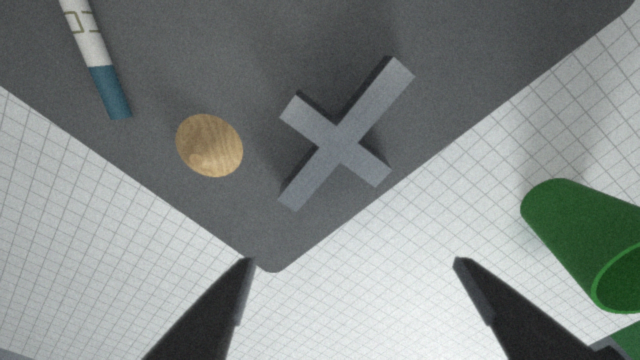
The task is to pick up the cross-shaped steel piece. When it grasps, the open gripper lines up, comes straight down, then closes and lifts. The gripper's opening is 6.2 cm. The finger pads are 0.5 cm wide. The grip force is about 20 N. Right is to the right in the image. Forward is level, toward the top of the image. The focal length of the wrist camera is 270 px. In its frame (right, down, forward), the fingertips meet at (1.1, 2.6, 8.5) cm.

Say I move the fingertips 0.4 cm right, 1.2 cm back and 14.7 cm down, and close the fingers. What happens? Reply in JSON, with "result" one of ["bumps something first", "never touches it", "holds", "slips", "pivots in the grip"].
{"result": "holds"}

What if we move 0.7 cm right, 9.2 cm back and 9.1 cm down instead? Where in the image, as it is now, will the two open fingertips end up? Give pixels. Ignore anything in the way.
(303, 266) and (384, 266)

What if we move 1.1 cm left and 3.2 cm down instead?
(247, 206) and (394, 205)
